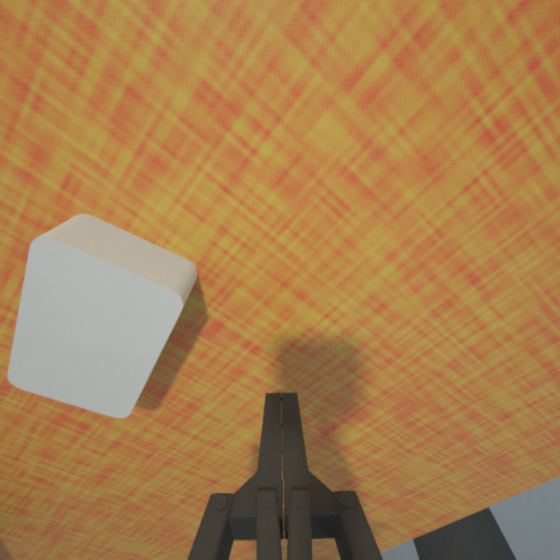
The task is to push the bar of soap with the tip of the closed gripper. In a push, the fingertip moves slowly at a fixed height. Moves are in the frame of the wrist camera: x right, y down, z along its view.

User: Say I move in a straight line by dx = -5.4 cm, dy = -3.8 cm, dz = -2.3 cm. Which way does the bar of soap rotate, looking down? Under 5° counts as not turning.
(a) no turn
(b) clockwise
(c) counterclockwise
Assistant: c
